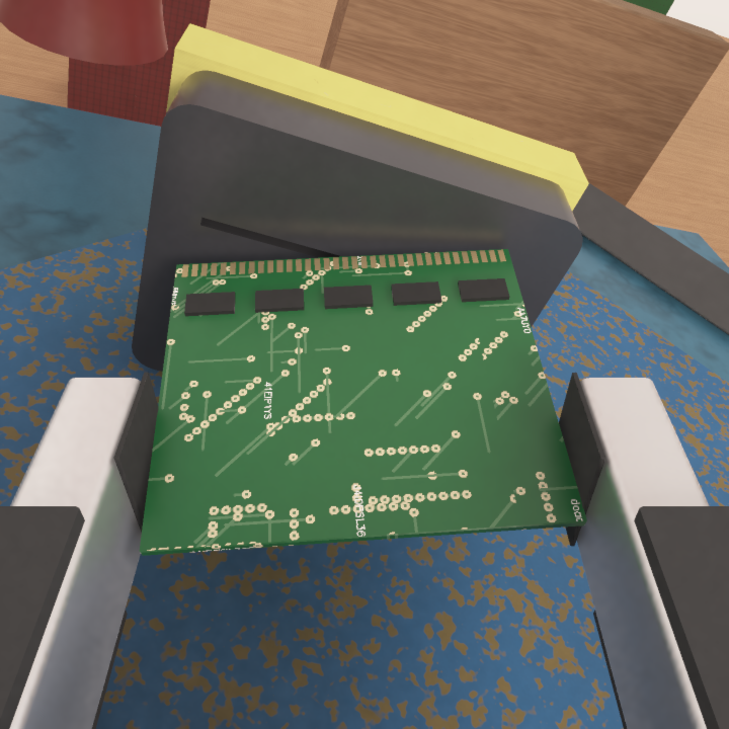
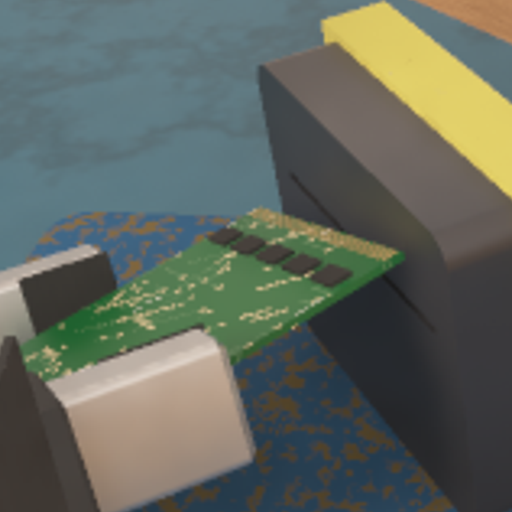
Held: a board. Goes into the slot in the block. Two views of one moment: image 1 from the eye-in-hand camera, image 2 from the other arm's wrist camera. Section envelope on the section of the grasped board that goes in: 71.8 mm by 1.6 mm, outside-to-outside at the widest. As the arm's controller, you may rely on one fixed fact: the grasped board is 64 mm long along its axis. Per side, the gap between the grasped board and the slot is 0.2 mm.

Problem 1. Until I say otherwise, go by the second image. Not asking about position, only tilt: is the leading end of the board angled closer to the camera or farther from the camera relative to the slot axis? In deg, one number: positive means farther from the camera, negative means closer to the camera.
+1.7
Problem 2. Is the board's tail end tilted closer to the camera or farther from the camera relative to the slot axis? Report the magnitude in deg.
closer, 1.7°
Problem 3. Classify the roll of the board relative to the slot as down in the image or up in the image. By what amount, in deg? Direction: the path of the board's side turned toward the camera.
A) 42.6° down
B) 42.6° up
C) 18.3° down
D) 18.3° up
D
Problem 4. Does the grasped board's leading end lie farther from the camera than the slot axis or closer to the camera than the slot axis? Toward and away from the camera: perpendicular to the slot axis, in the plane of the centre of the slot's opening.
farther
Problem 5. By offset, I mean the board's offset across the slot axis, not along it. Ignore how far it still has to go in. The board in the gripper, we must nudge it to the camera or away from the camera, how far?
To the camera, 1.9 mm.
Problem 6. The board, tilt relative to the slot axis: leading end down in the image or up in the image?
up
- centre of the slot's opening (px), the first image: [360, 265]
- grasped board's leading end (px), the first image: [344, 258]
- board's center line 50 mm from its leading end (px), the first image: [360, 459]
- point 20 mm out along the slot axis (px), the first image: [359, 321]
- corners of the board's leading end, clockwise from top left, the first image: [183, 263], [501, 248], [500, 253], [185, 269]
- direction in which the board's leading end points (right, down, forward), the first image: [-0.07, -0.79, 0.61]
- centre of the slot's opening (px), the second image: [357, 247]
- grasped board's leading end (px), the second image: [327, 230]
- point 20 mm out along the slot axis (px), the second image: [269, 279]
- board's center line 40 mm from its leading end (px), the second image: [162, 328]
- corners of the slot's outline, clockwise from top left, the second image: [291, 171], [433, 325], [434, 334], [292, 179]
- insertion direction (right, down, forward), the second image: [0.86, -0.34, 0.38]
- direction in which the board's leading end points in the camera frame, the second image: [0.77, -0.51, 0.39]
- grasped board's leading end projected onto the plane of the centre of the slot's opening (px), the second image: [346, 223]
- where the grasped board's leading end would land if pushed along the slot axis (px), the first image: [344, 247]
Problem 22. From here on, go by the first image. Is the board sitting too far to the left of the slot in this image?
Yes
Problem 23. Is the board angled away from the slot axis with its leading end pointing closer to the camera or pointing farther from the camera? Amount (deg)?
closer, 9.5°
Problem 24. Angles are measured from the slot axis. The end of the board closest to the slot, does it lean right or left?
It leans left.
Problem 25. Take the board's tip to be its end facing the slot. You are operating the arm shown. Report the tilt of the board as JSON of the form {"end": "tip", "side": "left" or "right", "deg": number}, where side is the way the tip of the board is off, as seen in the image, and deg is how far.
{"end": "tip", "side": "left", "deg": 4.9}
